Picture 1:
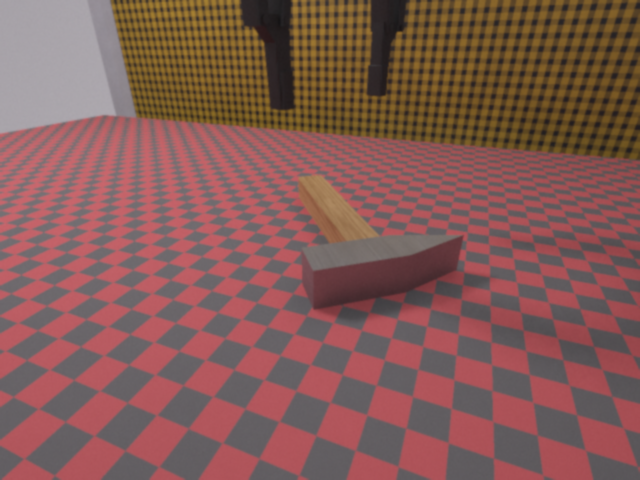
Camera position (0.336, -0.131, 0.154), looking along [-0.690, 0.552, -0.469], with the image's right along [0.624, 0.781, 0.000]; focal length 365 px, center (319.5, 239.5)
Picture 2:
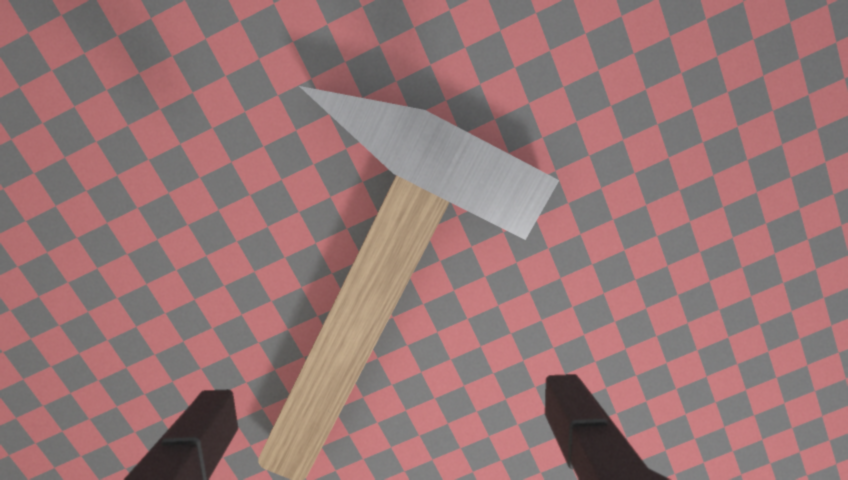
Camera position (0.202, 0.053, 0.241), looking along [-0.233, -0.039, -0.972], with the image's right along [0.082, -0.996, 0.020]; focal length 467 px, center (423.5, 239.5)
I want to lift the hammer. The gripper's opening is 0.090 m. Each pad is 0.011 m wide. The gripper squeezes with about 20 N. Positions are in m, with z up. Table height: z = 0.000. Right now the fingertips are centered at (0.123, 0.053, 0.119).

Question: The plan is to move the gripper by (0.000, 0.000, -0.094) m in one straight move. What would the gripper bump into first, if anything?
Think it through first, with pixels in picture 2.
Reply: Path of the gripper's tip: (391, 402) to (400, 292)
Height above the table: 0.119 m to 0.025 m
Nothing is in the way.
Answer: Nothing
